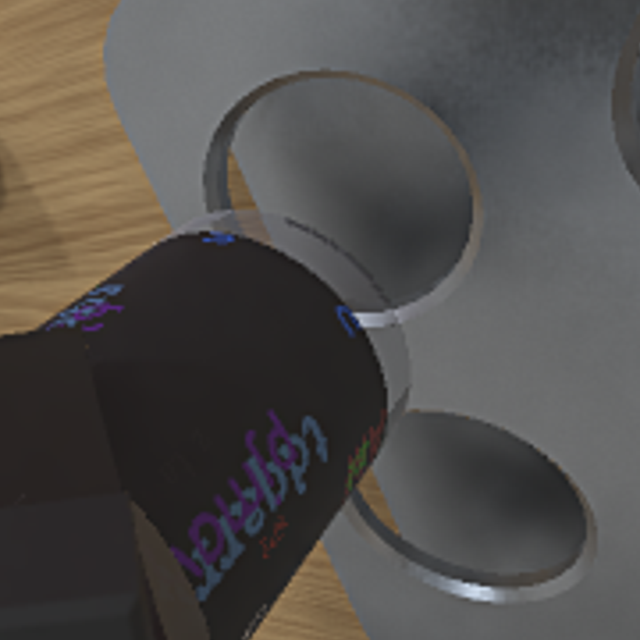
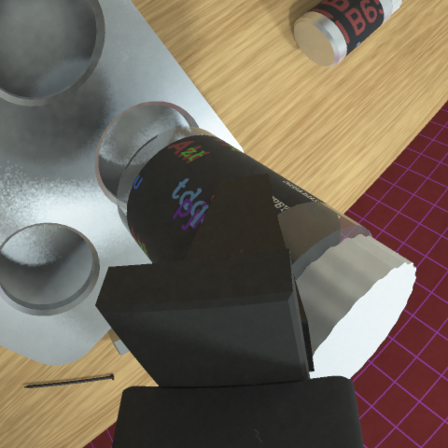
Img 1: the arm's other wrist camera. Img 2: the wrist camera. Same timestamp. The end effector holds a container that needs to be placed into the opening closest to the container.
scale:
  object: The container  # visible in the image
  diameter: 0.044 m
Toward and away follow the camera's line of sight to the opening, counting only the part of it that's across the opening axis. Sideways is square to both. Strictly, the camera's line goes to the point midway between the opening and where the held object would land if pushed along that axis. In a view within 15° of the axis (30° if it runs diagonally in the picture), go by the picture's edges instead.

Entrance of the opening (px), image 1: (330, 208)
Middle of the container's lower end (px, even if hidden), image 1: (269, 340)
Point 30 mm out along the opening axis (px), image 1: (259, 295)
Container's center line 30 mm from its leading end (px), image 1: (161, 448)
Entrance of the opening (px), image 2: (151, 159)
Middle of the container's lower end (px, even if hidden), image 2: (174, 185)
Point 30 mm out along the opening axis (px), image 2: (181, 187)
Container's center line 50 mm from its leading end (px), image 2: (270, 269)
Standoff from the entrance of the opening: 34.3 mm
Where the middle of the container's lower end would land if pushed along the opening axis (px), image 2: (141, 153)
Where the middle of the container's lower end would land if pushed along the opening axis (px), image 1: (348, 235)
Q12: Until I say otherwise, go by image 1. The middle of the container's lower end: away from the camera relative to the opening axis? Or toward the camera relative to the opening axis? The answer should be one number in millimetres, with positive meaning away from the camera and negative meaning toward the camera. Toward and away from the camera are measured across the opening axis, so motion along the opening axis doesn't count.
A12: 2.2
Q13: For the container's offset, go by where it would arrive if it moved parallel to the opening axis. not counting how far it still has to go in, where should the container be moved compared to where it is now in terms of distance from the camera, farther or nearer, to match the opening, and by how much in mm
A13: nearer, 2.2 mm
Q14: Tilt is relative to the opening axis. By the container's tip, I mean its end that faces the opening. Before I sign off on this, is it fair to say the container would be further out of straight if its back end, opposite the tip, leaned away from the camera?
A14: No
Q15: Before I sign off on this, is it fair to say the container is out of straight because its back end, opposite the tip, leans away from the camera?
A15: No
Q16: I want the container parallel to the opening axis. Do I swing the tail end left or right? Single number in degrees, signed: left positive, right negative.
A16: -5.2
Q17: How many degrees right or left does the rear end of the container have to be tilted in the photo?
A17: 5.2° right.
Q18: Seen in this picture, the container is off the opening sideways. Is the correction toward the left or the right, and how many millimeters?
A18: Toward the left, 5.4 mm
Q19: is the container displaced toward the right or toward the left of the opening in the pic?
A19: toward the right
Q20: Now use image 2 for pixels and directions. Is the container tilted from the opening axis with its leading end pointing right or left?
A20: Left
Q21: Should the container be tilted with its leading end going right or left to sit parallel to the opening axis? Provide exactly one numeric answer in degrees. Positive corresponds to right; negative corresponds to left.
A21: 4.1
